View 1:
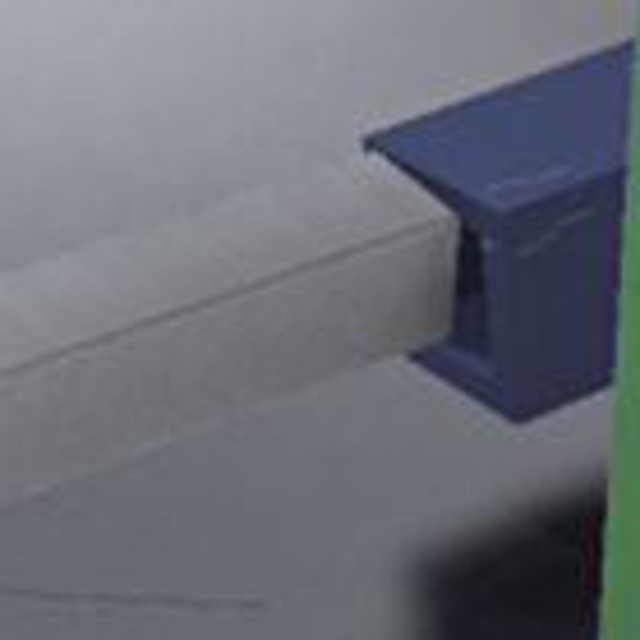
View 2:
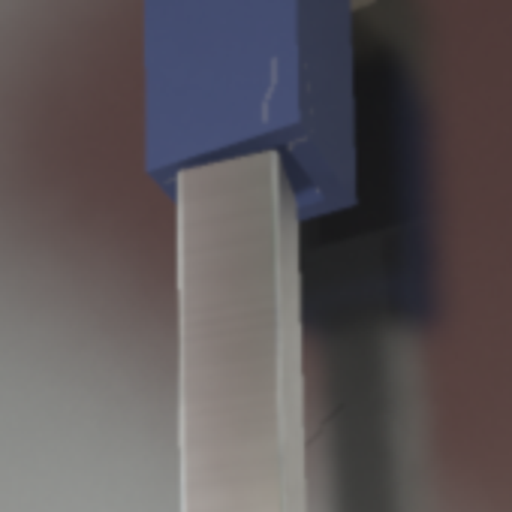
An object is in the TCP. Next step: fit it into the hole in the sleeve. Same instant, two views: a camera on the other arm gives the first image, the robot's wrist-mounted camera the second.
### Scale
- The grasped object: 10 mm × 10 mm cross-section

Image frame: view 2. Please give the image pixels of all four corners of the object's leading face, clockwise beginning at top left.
(175, 172), (276, 149), (298, 208), (204, 227)
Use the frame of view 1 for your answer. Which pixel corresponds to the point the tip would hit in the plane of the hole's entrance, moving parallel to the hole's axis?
(433, 235)
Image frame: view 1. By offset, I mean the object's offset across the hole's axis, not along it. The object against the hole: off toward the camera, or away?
toward the camera
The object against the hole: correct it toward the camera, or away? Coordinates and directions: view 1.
away
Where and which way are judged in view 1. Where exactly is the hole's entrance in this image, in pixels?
(439, 280)
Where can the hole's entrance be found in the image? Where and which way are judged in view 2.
(253, 188)
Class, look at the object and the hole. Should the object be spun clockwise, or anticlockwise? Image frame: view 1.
anticlockwise
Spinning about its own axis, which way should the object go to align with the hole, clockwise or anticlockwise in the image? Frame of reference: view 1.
It should go anticlockwise.
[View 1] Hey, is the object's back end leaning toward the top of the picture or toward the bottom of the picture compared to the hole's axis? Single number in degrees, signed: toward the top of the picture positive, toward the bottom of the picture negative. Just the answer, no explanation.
1
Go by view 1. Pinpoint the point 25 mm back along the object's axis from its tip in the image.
(89, 357)
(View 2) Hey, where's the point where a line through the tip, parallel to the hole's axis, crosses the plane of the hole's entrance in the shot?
(238, 173)
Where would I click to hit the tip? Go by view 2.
(238, 190)
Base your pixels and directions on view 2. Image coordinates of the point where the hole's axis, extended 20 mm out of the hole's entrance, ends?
(257, 376)
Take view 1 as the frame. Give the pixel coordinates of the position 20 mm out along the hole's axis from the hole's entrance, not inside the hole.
(187, 380)
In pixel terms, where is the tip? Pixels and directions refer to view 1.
(410, 244)
